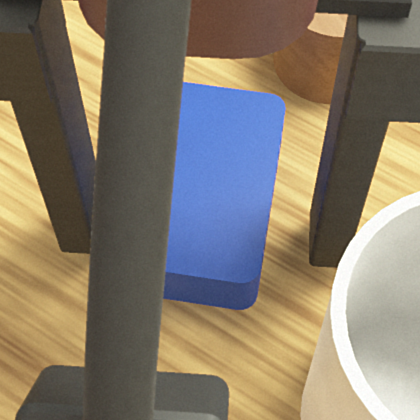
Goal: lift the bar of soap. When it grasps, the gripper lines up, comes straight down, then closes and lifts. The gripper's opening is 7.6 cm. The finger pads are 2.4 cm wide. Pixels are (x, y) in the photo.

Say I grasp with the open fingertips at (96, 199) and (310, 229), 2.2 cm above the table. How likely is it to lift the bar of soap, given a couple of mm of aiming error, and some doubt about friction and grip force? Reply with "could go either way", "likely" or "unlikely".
could go either way
